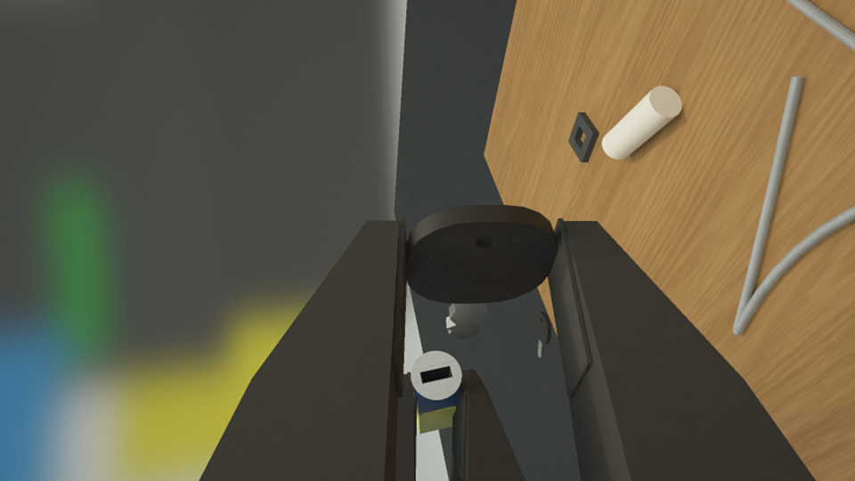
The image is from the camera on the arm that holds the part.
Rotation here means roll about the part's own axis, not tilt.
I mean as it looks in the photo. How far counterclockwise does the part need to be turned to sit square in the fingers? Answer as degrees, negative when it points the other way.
-3

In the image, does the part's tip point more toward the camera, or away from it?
away

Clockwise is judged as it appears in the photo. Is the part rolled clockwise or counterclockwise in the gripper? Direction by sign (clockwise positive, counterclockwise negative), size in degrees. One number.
-3
